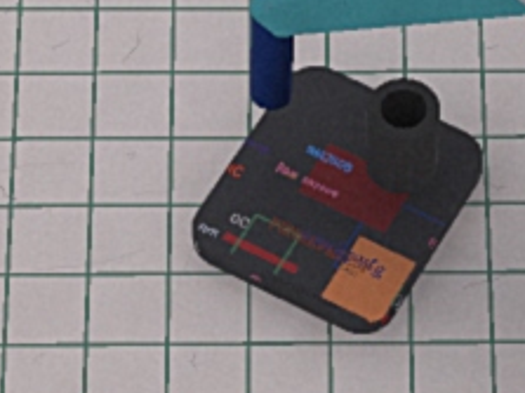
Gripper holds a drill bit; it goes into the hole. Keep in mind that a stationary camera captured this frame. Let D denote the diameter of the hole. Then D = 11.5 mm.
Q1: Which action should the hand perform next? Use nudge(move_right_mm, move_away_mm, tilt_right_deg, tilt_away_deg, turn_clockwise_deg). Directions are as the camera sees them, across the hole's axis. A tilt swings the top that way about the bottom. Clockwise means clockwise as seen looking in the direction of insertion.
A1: nudge(32.1, -1.7, -2, -3, 0)
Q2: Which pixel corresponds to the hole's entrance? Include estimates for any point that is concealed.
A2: [403, 108]
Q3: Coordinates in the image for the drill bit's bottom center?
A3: [271, 95]
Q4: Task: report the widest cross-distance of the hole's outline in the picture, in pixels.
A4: 47
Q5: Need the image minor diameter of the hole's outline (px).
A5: 39
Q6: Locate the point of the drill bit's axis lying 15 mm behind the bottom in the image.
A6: [271, 56]
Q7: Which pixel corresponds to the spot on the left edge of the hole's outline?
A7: [380, 108]
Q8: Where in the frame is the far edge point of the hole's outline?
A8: [403, 89]
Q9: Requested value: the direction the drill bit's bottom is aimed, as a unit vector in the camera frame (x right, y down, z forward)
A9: [-0.05, 0.46, 0.89]
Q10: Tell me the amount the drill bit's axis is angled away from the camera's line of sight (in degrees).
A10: 37
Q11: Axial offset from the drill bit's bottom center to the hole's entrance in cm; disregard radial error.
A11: 0.29 cm
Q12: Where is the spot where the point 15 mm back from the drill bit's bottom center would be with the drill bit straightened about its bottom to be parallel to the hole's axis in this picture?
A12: [269, 59]
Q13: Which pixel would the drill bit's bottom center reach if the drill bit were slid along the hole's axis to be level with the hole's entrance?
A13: [271, 102]
